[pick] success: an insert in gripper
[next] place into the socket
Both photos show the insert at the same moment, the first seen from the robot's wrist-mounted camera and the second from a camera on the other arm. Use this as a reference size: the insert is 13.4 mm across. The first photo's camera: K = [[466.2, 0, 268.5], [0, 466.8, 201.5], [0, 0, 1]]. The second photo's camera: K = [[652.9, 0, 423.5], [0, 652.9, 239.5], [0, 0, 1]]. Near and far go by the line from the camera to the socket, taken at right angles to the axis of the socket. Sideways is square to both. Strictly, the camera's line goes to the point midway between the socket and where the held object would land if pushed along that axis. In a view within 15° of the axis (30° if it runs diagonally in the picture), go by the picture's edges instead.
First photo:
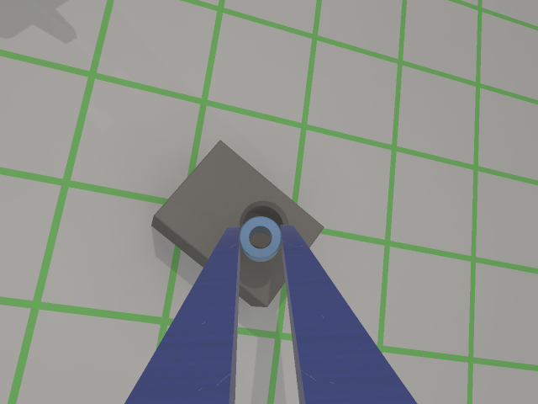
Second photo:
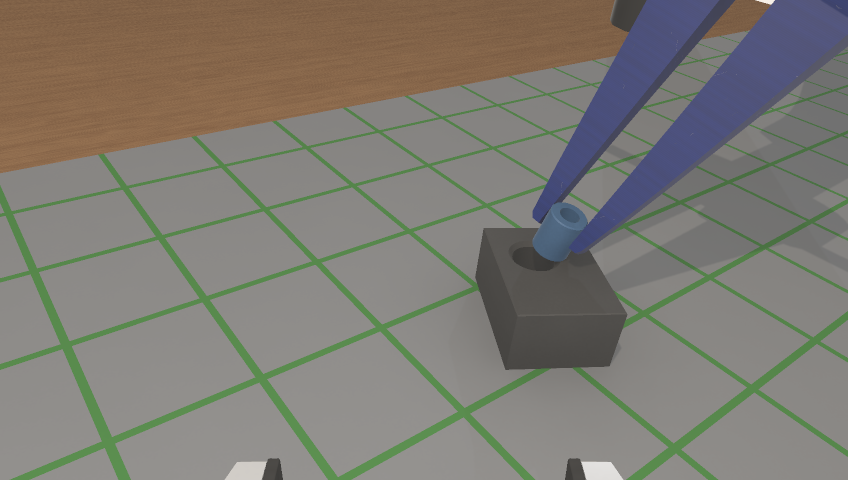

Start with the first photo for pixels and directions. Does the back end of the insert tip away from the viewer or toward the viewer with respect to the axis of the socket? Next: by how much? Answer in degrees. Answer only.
Toward, 14°
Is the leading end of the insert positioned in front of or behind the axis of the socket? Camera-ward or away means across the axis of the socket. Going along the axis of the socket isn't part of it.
In front
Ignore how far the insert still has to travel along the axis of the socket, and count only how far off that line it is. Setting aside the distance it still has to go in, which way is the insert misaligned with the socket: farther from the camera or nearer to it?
Nearer
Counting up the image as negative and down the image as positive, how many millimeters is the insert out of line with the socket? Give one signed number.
+5 mm
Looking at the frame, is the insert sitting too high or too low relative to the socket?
Too low
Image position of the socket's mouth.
(264, 225)
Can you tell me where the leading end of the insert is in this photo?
(260, 242)
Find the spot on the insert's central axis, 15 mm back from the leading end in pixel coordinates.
(260, 237)
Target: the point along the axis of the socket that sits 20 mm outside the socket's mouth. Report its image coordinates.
(281, 216)
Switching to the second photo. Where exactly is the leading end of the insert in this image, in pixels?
(550, 247)
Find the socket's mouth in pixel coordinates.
(534, 255)
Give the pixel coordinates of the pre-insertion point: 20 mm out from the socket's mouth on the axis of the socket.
(545, 206)
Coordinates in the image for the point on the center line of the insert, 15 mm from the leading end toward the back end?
(568, 216)
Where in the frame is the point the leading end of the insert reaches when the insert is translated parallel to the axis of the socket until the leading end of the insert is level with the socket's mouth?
(549, 251)
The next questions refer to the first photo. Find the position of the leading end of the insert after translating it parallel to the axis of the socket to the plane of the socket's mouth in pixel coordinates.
(259, 242)
